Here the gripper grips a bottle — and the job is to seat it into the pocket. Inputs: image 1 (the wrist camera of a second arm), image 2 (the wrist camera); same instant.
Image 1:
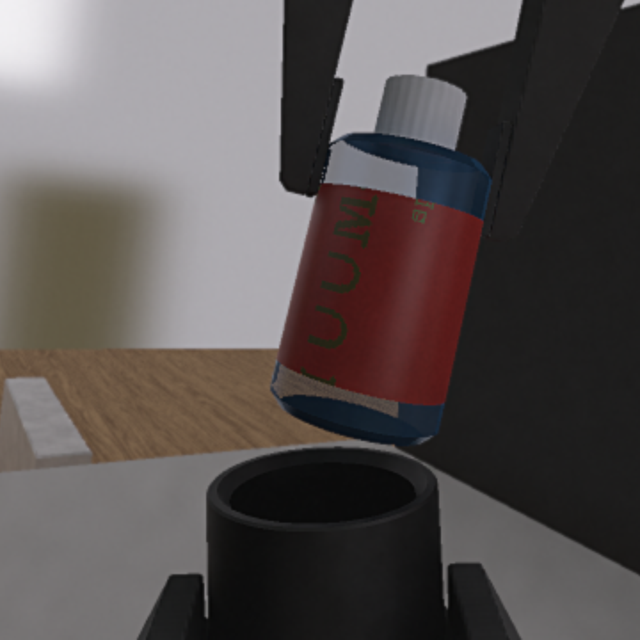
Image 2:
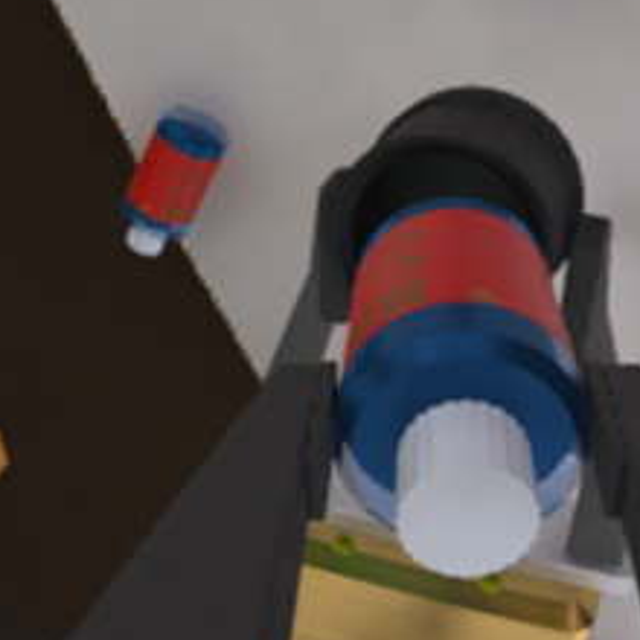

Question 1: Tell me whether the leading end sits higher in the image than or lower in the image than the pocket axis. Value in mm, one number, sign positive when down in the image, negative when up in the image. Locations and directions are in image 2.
1.4

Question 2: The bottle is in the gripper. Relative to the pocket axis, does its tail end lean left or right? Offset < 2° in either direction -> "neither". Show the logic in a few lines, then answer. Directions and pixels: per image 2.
Leading end at (451, 282)
50 mm back along its center line: (464, 473)
If it were straight, that would be at (342, 456)
The difference has a component of 119.1 px right
At about 8.96 px/mm, that's 119.1 / 8.96 = 13.3 mm
Its tail end leans asin(13.3 / 50) = 15° that way, so its leading end points left
Final answer: Right

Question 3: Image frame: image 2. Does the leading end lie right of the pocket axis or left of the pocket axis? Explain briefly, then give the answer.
Leading end at (451, 282), pocket at (436, 247)
Gap along the axis ≈ 10.3 mm
Pushed straight in, it lands at (466, 258)
Its miss has a component of 30.3 px right
Scale that way ≈ 5.98 px/mm
Offset = 30.3 / 5.98 = 5.1 mm
Final answer: Right

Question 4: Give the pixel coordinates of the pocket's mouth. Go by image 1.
(322, 480)

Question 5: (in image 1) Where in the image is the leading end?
(350, 418)

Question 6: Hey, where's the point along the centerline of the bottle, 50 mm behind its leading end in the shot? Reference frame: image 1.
(415, 136)

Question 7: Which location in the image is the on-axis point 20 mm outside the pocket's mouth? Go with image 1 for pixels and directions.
(318, 360)

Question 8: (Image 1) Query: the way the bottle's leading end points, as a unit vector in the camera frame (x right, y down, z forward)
[-0.23, 0.97, -0.10]

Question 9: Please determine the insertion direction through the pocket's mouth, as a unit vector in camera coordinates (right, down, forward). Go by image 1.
[0.04, 1.00, -0.09]

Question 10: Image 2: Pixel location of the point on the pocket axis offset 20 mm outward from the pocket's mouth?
(402, 295)

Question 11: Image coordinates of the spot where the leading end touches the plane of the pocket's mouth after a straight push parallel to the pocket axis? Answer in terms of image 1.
(353, 480)
